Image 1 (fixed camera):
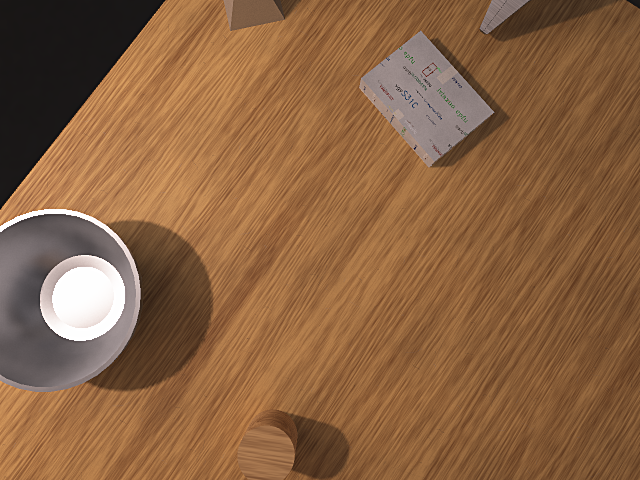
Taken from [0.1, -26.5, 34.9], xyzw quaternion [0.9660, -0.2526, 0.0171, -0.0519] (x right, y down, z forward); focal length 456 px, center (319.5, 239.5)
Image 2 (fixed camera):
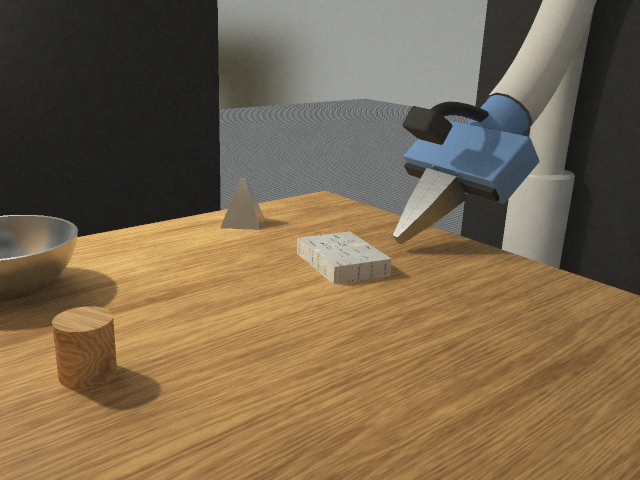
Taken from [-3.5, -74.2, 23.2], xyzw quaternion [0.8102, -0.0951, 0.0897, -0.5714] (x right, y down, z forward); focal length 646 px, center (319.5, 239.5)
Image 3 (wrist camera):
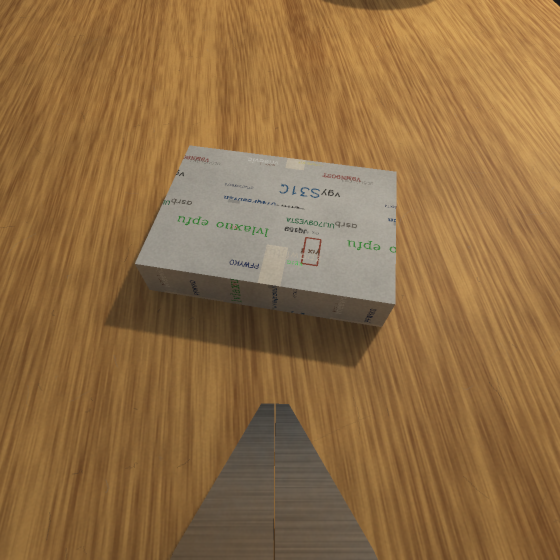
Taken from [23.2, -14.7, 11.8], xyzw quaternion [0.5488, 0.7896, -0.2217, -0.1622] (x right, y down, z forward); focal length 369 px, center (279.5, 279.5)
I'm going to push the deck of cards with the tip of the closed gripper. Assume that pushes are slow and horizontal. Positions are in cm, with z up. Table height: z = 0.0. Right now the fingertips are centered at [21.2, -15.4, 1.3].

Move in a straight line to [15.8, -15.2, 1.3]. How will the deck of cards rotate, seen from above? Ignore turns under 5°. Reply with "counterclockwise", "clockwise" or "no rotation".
counterclockwise

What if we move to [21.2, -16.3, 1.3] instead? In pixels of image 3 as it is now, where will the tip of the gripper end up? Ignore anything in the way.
[244, 406]

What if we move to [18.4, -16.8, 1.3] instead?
[264, 315]
